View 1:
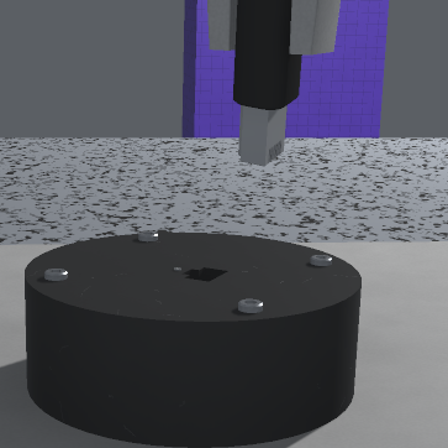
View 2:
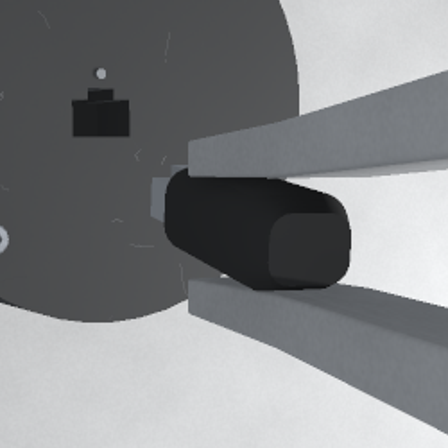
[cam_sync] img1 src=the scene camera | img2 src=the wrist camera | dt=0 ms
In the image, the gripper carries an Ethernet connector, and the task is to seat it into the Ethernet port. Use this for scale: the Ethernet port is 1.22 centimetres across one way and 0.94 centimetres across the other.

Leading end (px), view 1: (262, 156)
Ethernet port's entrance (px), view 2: (101, 118)
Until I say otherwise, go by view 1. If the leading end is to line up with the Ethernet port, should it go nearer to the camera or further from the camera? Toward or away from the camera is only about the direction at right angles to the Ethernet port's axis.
Further
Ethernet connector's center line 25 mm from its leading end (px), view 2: (233, 217)
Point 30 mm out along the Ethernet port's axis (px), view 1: (209, 161)
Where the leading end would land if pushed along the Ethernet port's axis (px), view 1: (257, 281)
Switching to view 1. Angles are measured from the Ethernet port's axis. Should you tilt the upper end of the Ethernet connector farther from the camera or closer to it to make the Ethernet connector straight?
farther
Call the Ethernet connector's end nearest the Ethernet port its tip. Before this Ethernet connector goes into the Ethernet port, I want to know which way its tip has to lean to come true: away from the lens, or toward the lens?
Toward the lens
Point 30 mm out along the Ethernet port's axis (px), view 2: (175, 112)
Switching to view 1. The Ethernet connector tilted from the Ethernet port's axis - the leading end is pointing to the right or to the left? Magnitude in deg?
1° left
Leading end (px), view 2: (183, 196)
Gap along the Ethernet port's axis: 32.3 mm
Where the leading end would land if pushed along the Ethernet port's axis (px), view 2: (102, 192)
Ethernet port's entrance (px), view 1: (206, 274)
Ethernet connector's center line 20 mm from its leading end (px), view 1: (267, 78)
